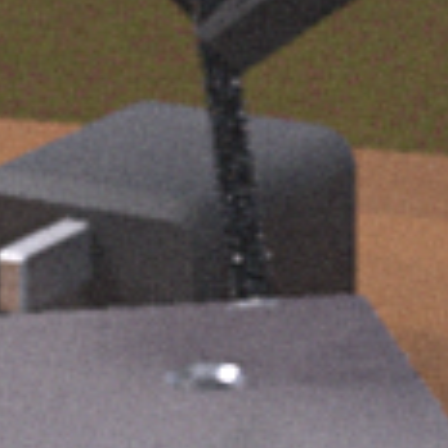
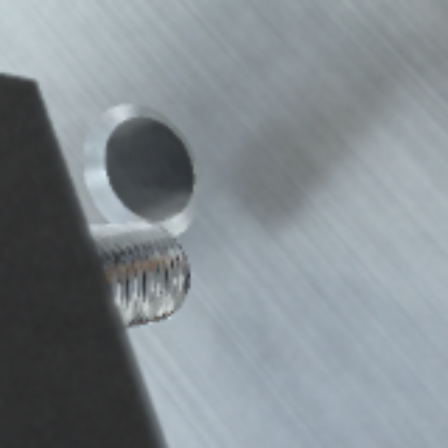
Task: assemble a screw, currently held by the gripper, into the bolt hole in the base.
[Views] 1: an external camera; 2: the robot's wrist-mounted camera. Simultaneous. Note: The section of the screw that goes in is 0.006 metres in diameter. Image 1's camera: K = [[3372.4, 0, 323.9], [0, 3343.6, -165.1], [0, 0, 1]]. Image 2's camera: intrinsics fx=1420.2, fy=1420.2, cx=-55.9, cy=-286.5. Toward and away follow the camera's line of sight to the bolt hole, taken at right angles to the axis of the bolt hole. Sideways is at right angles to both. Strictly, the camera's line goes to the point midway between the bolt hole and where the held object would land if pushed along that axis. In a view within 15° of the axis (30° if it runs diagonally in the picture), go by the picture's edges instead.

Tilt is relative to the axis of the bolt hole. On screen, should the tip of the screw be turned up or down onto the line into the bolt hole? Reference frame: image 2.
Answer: up
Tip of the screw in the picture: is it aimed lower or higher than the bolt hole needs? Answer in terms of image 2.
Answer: lower
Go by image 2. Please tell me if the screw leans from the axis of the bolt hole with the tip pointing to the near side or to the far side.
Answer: far side
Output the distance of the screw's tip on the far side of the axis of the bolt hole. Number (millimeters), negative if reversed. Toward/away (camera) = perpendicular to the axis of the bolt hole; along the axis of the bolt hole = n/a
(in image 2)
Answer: -2.5
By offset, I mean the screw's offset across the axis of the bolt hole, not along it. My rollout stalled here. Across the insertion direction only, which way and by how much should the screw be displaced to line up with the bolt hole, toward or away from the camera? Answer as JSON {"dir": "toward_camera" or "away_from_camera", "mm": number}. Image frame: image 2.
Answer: {"dir": "away_from_camera", "mm": 2.5}
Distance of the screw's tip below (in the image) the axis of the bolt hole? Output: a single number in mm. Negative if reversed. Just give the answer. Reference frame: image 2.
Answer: +5.6
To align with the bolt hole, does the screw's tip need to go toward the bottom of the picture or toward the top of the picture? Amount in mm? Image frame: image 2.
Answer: up, 5.6 mm
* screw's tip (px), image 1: [253, 306]
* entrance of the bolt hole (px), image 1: [204, 377]
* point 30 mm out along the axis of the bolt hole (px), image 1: [204, 133]
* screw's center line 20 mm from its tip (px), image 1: [230, 138]
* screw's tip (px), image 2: [148, 272]
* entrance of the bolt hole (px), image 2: [140, 172]
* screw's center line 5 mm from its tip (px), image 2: [120, 275]
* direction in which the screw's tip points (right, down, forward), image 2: [0.46, 0.29, 0.84]
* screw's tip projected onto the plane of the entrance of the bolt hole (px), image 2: [208, 234]
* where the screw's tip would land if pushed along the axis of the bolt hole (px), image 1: [252, 371]
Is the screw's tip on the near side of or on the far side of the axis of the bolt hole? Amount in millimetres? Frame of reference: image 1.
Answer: far side, 2.3 mm
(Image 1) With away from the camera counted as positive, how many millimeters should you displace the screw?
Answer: -2.3 mm
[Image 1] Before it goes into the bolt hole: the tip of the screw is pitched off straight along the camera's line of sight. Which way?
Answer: Toward the lens
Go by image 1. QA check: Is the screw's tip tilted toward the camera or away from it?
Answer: The tip is tilted 18.0° toward the camera.
